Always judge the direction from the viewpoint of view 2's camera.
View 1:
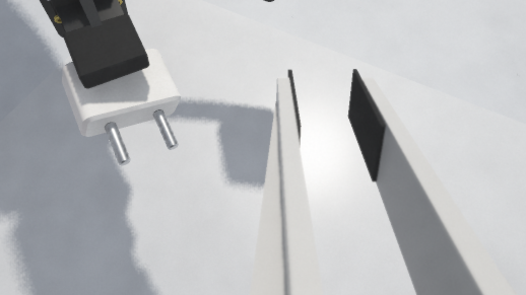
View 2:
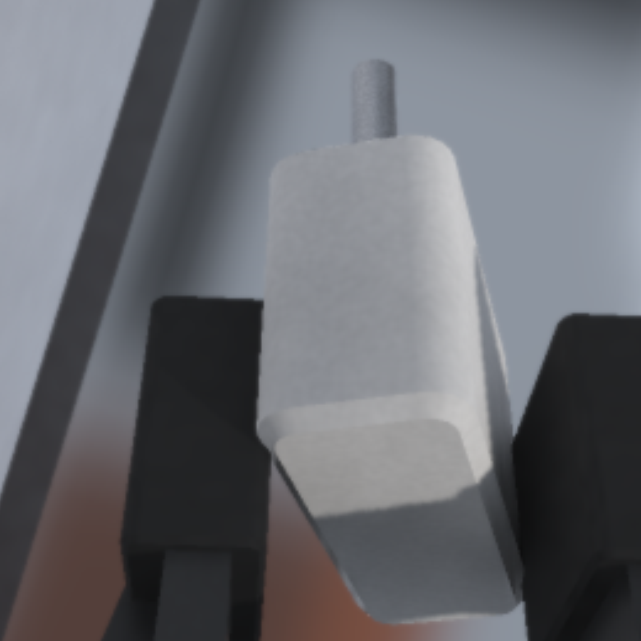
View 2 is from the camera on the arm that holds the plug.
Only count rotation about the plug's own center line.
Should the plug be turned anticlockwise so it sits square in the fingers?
No
